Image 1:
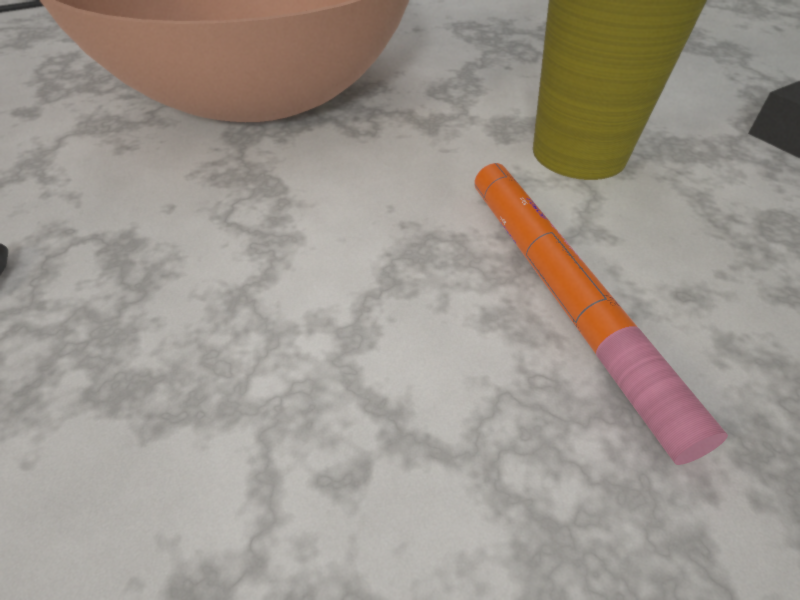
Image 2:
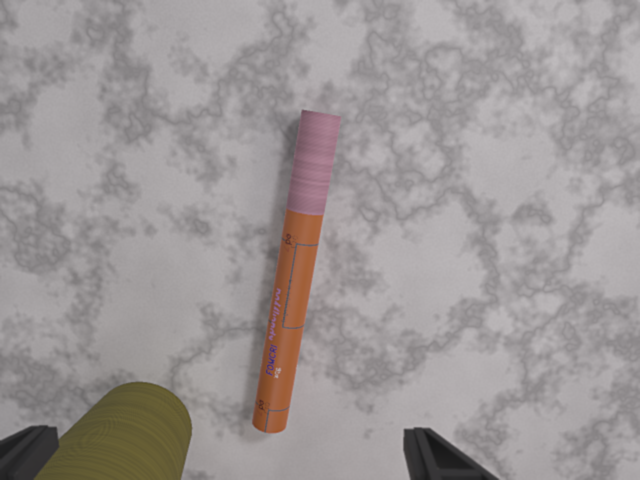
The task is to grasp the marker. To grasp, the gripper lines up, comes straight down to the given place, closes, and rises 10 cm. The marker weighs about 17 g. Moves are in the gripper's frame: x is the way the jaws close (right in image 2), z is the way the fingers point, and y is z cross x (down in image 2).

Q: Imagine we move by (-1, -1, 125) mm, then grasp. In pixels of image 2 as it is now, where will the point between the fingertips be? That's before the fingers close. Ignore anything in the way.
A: (277, 266)

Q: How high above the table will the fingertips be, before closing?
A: 4 mm

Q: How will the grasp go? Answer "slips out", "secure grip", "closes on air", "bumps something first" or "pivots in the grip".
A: secure grip

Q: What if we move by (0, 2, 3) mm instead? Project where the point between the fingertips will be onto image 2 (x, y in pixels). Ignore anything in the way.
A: (233, 437)
